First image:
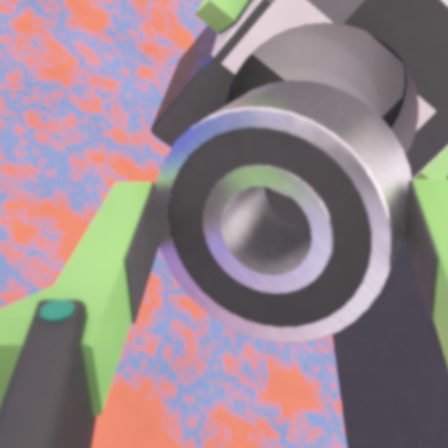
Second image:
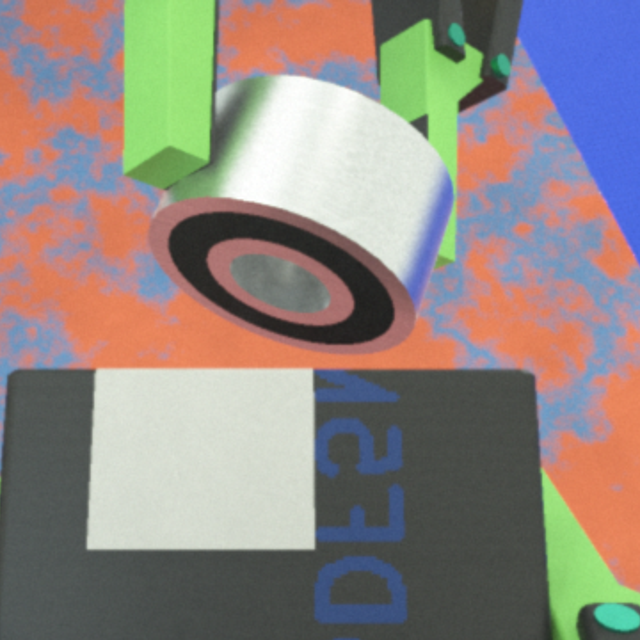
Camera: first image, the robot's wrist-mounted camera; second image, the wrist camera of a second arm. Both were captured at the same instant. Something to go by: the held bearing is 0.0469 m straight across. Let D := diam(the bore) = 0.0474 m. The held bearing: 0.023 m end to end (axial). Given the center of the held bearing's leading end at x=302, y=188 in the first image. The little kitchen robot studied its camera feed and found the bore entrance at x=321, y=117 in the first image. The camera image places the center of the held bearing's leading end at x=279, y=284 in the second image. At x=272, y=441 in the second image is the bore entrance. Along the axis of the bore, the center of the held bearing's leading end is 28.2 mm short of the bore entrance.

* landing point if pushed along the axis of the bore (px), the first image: x=300, y=134
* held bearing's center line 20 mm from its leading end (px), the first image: x=271, y=224
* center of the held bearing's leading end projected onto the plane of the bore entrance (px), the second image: x=279, y=450
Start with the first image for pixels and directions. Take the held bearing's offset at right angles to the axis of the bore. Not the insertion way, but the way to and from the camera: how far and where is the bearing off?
4.0 mm too far from the camera
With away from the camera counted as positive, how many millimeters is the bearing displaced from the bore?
4.0 mm
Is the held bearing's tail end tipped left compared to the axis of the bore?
yes
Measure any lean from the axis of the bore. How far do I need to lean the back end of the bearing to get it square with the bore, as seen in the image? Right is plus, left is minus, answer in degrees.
18°
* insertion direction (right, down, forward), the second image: [0.00, 0.97, -0.24]
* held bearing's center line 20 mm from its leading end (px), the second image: x=317, y=187
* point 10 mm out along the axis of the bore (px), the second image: x=272, y=378
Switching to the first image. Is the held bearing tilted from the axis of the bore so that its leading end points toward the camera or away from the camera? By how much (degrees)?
away, 9 degrees
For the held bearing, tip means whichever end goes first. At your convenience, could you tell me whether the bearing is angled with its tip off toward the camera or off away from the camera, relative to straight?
Away
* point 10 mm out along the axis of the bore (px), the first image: x=323, y=134
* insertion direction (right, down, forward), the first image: [0.00, -0.45, 0.89]
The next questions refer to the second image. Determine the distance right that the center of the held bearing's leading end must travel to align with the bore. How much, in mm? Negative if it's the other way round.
-1.1
